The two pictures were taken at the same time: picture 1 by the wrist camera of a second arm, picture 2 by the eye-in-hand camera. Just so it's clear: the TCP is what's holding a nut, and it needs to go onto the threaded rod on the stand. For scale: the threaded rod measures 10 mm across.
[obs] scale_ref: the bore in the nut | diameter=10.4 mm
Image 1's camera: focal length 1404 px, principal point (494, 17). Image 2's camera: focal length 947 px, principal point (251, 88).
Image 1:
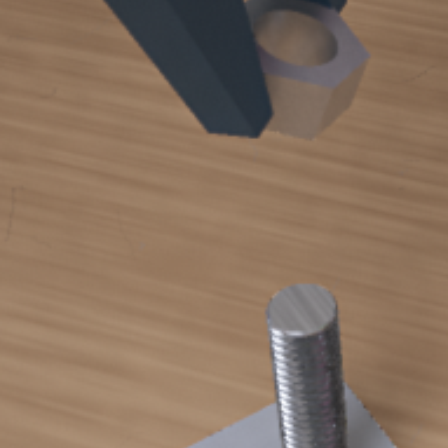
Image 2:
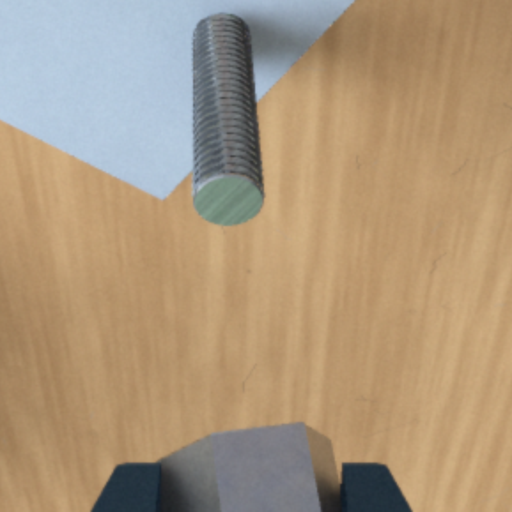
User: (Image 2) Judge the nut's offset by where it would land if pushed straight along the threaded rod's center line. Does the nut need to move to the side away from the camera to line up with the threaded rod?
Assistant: Yes
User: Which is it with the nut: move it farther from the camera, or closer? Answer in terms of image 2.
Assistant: Move it farther from the camera, 0.7 mm.
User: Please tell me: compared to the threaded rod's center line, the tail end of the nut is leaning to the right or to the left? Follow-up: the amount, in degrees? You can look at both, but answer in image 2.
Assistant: Right, 6°
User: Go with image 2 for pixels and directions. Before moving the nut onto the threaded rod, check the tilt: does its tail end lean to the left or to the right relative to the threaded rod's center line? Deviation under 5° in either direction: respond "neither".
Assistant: Right
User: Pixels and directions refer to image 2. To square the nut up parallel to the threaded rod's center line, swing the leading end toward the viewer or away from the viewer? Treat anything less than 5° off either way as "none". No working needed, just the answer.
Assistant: Away
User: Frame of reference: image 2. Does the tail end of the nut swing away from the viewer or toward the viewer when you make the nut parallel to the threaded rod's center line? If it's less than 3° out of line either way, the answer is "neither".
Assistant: Toward
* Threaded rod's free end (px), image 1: (301, 307)
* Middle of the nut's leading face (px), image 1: (277, 91)
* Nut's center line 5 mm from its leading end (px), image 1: (288, 60)
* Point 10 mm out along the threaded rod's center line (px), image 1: (296, 254)
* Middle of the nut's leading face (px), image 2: (244, 447)
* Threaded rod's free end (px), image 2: (228, 202)
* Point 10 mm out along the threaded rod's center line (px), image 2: (231, 257)
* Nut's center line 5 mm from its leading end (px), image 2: (252, 499)
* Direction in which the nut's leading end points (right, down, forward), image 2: [-0.16, -0.82, 0.55]
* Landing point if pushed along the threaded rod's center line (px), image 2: (232, 197)
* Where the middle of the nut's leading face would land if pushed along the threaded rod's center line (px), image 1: (298, 303)
